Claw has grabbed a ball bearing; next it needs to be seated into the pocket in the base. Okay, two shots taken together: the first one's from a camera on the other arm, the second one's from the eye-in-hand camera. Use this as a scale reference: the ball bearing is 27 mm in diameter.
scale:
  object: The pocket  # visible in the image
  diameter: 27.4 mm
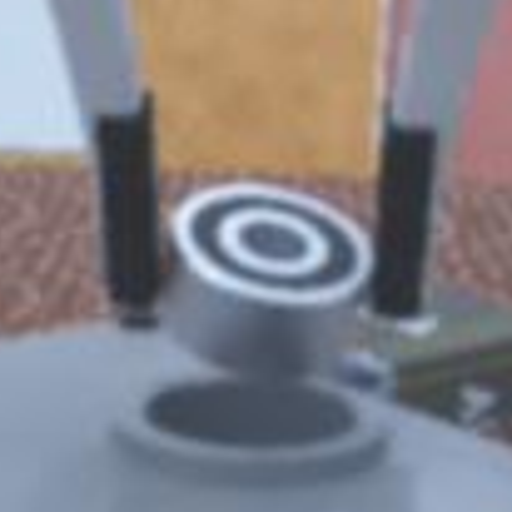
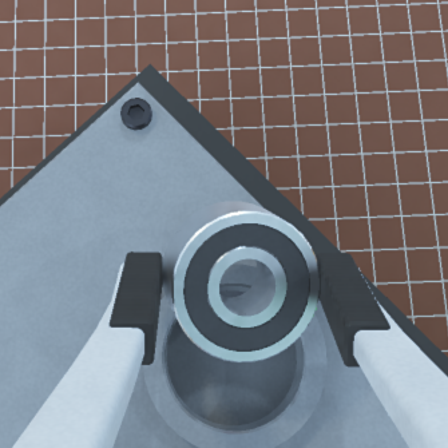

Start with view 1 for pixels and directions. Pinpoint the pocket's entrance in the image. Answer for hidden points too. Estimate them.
(251, 411)

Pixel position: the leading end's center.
(255, 319)

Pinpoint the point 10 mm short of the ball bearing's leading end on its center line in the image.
(269, 258)

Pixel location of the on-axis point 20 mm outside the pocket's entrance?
(256, 259)

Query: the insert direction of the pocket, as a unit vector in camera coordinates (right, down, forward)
[-0.03, 0.96, 0.29]

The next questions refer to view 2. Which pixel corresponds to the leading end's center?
(231, 270)

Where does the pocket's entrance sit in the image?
(234, 356)

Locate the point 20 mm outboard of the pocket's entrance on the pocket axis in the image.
(239, 357)

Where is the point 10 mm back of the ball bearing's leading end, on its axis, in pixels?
(243, 283)

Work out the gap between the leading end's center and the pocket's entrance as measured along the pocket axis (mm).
7.9

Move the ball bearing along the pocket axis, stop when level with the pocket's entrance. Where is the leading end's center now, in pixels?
(229, 274)

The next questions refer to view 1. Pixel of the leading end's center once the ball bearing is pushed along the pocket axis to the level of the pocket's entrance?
(253, 374)

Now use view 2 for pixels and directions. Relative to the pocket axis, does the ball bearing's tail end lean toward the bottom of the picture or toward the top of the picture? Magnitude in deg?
19° down

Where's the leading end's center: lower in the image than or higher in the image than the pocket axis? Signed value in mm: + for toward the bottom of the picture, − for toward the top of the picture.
-15.8

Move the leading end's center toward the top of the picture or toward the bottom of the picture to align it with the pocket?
down

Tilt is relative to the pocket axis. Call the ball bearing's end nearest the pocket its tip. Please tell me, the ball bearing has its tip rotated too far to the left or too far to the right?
Too far to the left.
